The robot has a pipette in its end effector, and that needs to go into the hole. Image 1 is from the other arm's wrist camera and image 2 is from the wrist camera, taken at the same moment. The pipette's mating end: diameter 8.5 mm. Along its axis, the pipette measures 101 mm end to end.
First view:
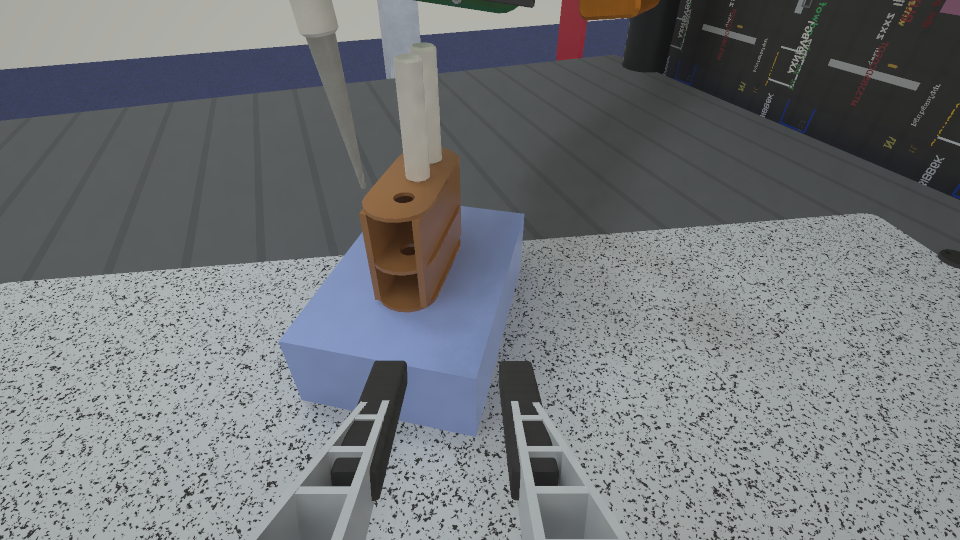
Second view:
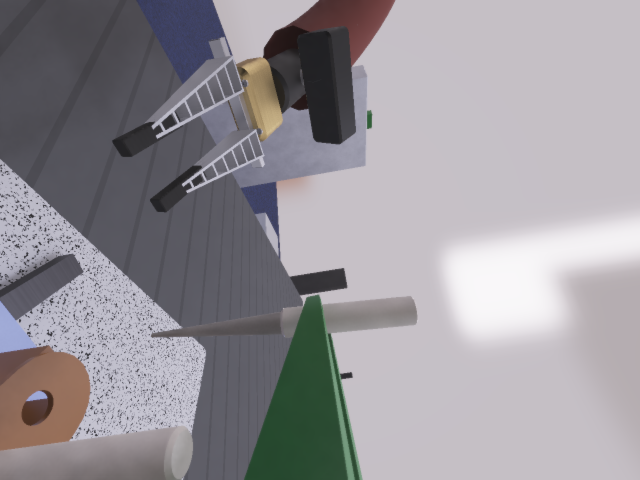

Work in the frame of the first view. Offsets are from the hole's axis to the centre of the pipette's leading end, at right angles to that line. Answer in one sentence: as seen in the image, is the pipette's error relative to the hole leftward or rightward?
Its error is leftward.
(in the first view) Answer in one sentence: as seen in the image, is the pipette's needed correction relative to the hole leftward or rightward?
Its needed correction is rightward.
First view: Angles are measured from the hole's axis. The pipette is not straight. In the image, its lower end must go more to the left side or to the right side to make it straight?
left
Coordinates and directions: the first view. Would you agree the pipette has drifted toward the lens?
Yes
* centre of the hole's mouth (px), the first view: (404, 197)
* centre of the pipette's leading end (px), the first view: (363, 187)
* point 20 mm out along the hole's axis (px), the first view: (398, 153)
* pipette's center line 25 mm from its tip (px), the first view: (343, 117)
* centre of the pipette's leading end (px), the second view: (152, 335)
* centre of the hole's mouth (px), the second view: (38, 407)
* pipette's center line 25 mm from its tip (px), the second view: (218, 329)
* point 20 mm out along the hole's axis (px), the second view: (103, 398)
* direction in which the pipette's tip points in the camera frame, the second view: [-1.00, 0.09, -0.02]
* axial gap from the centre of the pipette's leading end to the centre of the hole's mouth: 19.1 mm
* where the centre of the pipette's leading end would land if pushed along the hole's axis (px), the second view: (104, 342)
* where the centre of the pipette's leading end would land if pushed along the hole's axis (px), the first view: (371, 232)
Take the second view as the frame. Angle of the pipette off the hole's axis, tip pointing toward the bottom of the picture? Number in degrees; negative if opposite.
-3
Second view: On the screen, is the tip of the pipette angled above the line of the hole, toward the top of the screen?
Yes
